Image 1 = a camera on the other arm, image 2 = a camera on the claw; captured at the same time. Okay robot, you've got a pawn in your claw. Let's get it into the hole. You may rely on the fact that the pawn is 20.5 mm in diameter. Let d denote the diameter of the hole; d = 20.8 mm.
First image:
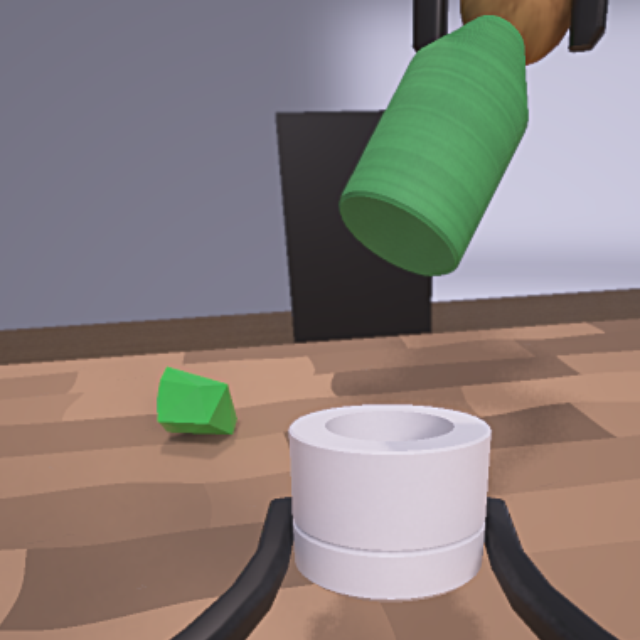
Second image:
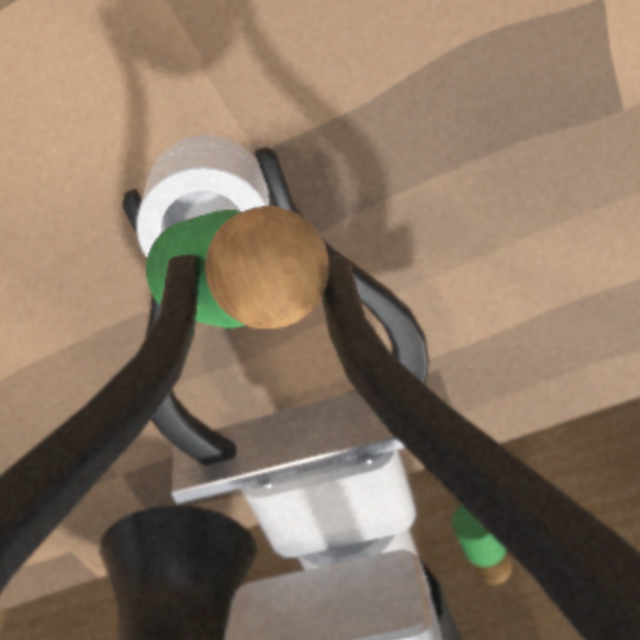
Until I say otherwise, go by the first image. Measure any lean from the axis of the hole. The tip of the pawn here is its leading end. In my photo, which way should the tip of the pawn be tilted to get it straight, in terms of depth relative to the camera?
Away from the camera
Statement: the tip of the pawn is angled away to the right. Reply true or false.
false
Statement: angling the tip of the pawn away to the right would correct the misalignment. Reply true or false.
true
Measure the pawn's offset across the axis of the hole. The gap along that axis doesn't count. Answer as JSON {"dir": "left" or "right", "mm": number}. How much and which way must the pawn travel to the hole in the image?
{"dir": "left", "mm": 0.8}
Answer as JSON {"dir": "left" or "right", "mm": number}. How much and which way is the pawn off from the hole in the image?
{"dir": "right", "mm": 0.8}
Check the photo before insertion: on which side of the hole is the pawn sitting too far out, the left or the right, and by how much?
The right, 0.8 mm
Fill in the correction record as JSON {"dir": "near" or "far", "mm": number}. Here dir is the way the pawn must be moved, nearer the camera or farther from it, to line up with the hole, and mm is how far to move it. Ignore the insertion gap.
{"dir": "near", "mm": 4.7}
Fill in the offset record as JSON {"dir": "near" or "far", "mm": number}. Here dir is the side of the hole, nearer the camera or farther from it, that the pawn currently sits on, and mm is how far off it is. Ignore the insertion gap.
{"dir": "far", "mm": 4.7}
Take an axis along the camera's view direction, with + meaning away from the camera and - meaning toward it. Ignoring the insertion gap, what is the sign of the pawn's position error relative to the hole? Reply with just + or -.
+
